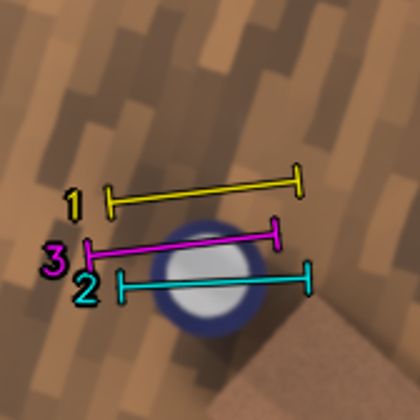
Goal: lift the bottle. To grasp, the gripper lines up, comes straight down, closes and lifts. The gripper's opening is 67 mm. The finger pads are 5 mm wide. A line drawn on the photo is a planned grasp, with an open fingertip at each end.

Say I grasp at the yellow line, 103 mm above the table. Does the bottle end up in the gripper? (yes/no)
no
